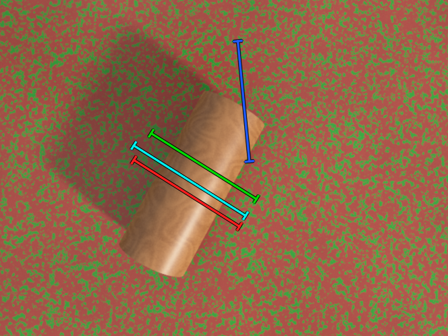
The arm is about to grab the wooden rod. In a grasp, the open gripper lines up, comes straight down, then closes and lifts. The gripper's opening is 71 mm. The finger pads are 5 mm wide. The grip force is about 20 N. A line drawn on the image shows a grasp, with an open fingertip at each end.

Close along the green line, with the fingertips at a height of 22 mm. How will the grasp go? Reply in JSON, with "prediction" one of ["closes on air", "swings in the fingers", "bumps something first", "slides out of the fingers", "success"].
{"prediction": "success"}
